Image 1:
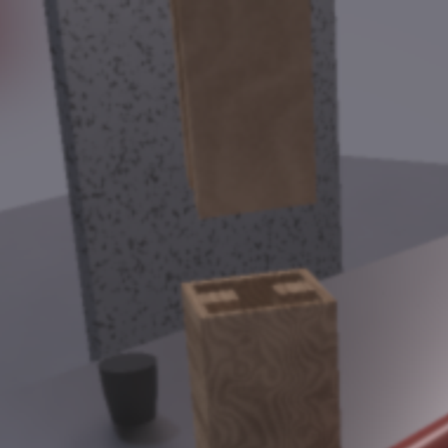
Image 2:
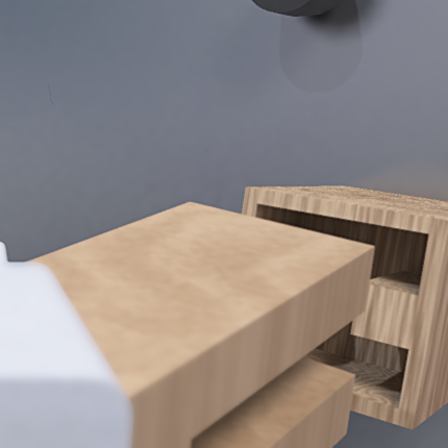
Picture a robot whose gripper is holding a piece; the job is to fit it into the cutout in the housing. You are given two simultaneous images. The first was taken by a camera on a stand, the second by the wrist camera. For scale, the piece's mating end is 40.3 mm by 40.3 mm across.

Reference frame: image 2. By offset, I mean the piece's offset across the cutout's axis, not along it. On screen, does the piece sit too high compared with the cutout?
Yes

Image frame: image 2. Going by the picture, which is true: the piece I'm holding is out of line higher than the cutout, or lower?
higher

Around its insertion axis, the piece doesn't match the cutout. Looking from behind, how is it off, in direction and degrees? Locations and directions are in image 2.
Clockwise by 2°

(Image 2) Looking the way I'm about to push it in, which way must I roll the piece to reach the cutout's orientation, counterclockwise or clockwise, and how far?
Counterclockwise, 2°.

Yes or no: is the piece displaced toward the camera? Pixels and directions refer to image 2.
Yes

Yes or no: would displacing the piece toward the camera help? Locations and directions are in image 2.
No

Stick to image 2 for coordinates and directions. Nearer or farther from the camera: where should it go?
farther

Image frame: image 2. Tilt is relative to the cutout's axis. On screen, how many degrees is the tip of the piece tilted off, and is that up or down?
8°, up

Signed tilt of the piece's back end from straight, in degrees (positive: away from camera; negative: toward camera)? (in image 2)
+7°

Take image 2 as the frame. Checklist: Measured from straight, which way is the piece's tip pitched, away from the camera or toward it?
The tip is pitched 7° toward the camera.

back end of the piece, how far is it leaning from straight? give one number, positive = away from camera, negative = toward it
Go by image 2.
+7°
